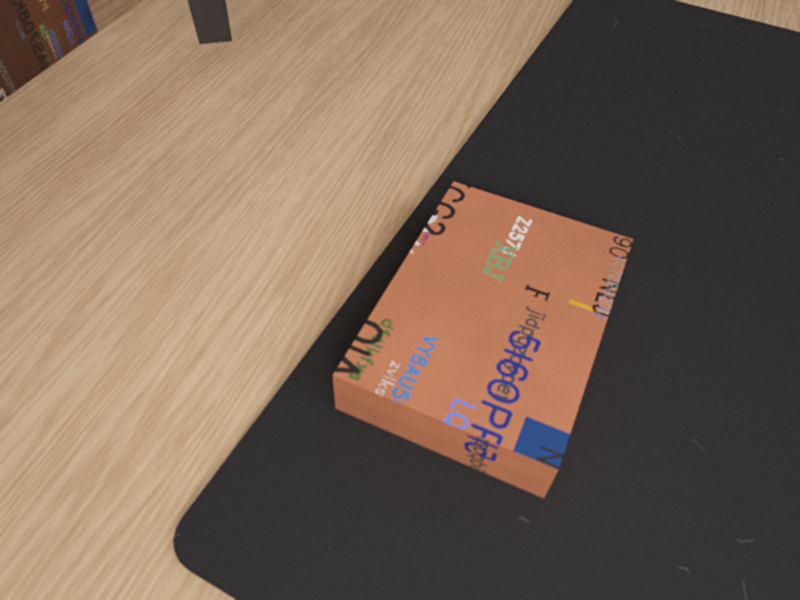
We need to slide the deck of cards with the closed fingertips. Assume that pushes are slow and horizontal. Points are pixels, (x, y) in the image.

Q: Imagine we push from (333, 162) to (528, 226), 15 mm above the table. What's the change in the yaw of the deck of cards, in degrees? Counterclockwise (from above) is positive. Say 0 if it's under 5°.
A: -30
